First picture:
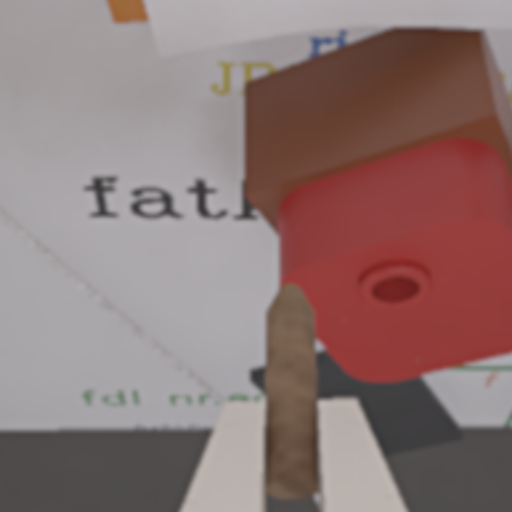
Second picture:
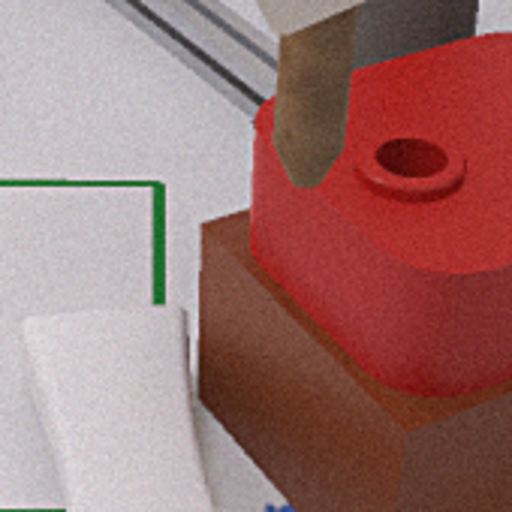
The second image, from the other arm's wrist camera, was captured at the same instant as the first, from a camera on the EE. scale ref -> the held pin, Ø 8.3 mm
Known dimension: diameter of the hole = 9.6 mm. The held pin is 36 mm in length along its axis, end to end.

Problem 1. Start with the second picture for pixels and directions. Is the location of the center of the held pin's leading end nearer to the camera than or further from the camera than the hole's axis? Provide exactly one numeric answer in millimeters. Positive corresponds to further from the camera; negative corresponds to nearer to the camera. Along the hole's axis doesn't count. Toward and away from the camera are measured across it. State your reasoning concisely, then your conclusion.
The second picture: tip at x=305, y=179, hole at x=411, y=157
The first picture: tip at x=289, y=289, hole at x=395, y=290
Let g be the gap along the axis, d the offset away from the second picture's camera, and s the offset to the right in the second picture
s ≈ -12.7 mm
In the second picture it looks -3.7 mm out along the axis: 0.85 g + 0.52 d + 0.02 s = -3.7
In the first picture it looks -18.1 mm across the axis (right is positive): 0.94 d - 0.34 s = -18.1
Solving: g = 10.5 mm, d = -23.8 mm
=> -23.8
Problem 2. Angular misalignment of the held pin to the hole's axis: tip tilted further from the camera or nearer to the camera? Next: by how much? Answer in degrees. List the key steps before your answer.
If it were straight, the held pin would be seen about 58° from end-on
It's seen about 57° from end-on
Its tail end leans 58 - 57 = 1° nearer to the camera, so its tip points further from the camera
=> 1° further
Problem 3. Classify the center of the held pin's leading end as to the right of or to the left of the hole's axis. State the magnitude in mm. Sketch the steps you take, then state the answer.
Tip at x=305, y=179, hole at x=411, y=157
Gap along the axis ≈ 10.6 mm
Pushed straight in, it lands at x=300, y=254
Its miss has a component of 101.1 px to the left
Scale that way ≈ 7.93 px/mm
Offset = 101.1 / 7.93 = 12.7 mm
=> 12.7 mm left
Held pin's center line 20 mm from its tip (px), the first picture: x=291, y=394
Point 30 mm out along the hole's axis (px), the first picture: x=411, y=431
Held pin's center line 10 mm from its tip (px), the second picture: x=311, y=104
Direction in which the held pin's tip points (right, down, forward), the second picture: [-0.03, 0.69, 0.72]
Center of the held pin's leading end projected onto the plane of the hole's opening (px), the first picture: x=287, y=240
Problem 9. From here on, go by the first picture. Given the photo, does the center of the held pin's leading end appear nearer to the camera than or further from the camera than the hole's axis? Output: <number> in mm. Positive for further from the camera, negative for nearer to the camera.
-18.9
